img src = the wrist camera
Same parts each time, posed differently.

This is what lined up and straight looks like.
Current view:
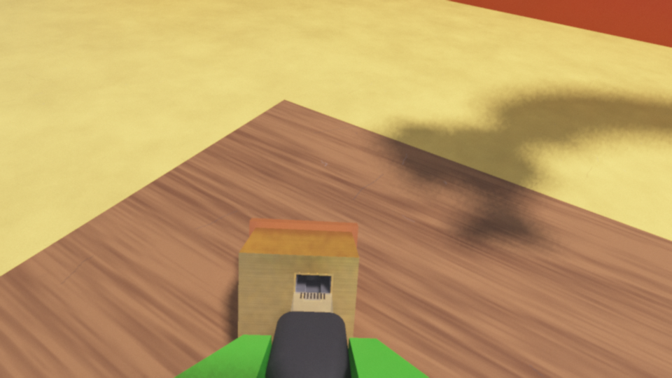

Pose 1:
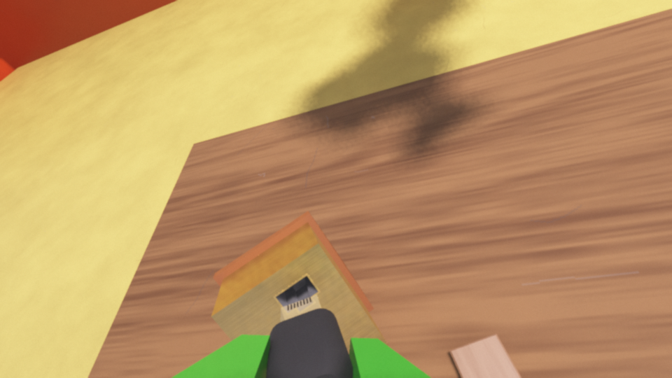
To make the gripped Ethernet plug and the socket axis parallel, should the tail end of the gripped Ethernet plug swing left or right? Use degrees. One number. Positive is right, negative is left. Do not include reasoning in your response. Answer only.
2
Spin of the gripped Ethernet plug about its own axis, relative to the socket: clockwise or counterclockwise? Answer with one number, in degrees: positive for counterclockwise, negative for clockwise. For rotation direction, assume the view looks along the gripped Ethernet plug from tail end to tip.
-16
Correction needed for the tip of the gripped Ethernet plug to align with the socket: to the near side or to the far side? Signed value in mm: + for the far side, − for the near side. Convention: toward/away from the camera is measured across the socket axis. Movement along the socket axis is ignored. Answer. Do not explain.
-1.8
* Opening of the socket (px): (297, 294)
